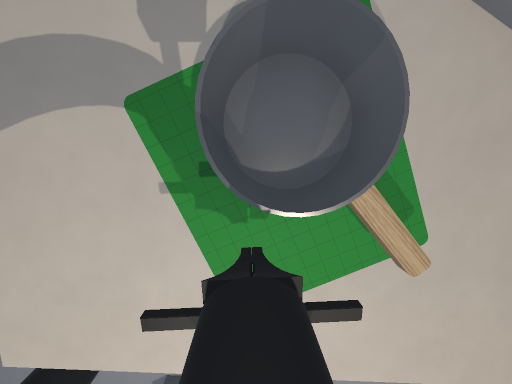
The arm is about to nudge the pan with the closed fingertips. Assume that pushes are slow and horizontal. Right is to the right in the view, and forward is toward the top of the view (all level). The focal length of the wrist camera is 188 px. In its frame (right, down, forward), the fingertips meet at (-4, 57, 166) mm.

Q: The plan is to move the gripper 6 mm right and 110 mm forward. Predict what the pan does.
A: It slides, and turns clockwise by about 25° (seen from above).

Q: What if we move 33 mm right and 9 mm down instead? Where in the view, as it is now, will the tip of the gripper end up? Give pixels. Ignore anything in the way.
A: (287, 250)

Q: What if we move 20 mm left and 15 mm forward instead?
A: (228, 241)

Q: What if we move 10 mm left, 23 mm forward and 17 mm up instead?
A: (239, 241)

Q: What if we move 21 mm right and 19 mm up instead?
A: (278, 268)
